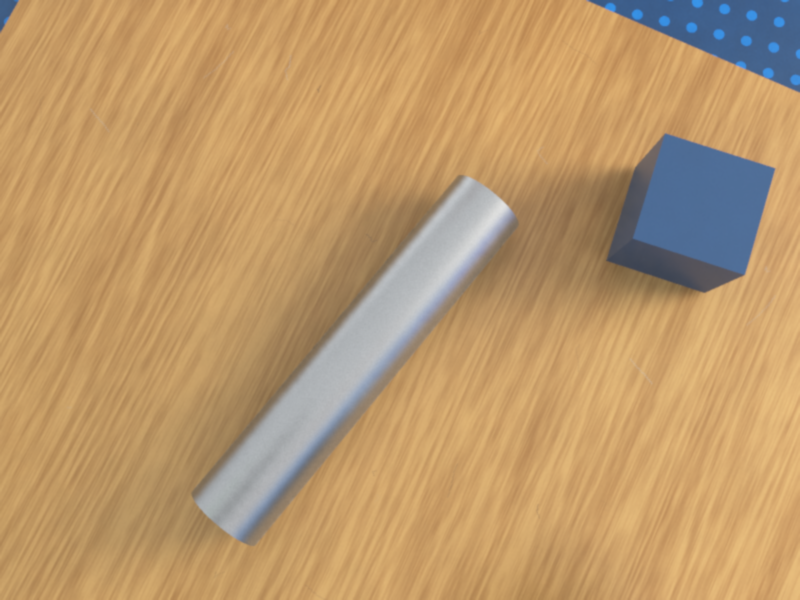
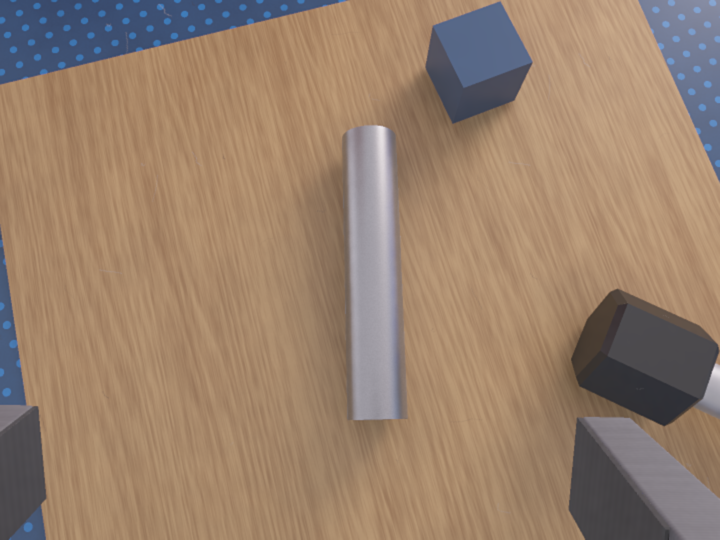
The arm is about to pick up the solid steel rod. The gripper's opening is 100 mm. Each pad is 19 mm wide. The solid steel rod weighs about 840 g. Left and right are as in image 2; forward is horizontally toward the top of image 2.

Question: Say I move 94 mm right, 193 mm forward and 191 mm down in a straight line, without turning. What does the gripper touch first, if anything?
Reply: Nothing
